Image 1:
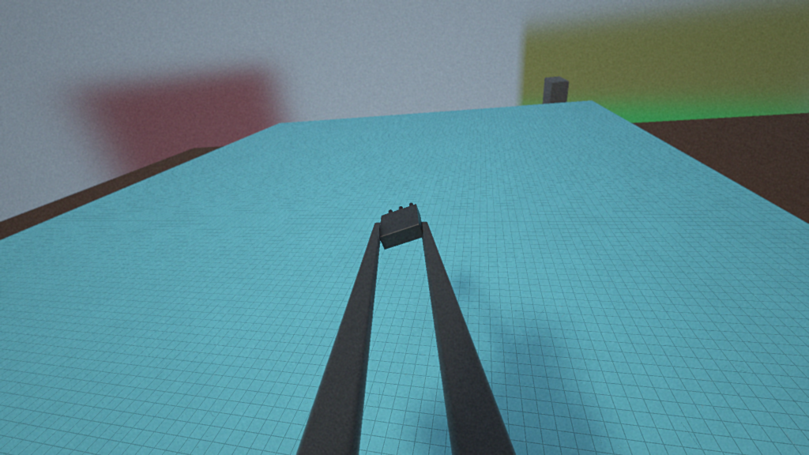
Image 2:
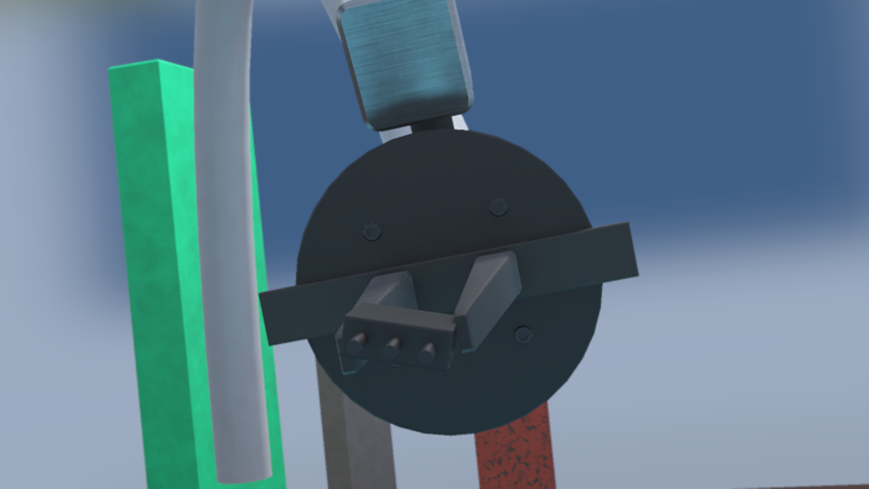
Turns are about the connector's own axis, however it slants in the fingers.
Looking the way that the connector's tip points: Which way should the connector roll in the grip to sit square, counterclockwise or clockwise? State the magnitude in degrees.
18.9° clockwise
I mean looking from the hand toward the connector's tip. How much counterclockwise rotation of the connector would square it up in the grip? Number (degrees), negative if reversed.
-18.9
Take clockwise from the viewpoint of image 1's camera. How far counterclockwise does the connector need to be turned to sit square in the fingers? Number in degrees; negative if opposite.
-18.9
